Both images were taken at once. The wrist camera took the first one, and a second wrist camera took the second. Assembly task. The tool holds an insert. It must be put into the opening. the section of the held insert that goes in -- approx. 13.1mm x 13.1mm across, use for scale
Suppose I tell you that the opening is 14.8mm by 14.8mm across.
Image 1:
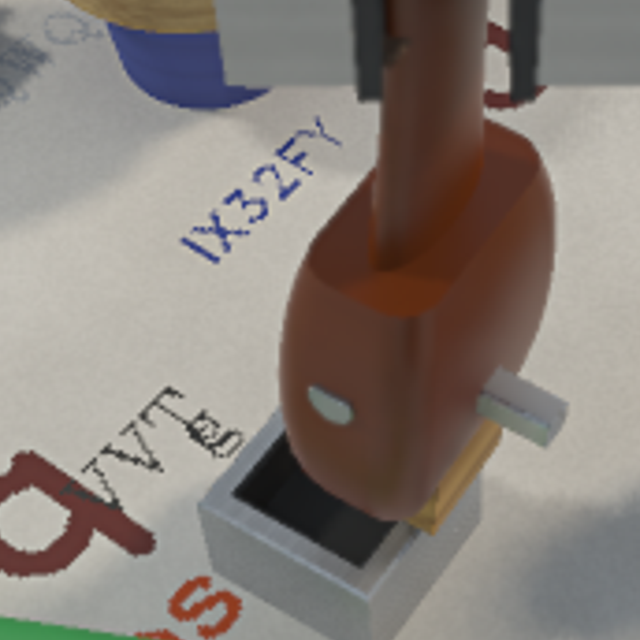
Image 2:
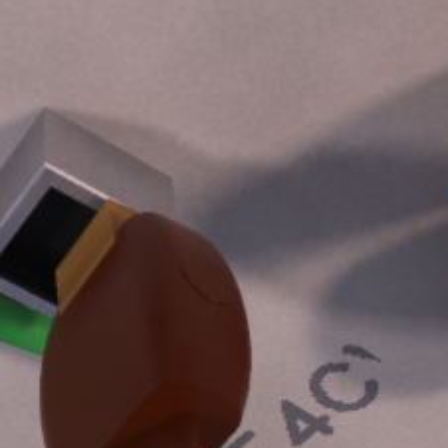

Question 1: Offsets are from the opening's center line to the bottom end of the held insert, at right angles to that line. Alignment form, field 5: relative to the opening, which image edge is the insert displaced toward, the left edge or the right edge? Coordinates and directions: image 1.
Right edge

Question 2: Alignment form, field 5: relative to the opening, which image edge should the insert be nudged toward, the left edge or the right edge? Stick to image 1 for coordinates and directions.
Left edge

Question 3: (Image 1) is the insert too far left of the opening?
no

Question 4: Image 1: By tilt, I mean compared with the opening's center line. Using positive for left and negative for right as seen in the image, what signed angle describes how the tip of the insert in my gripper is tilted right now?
3°
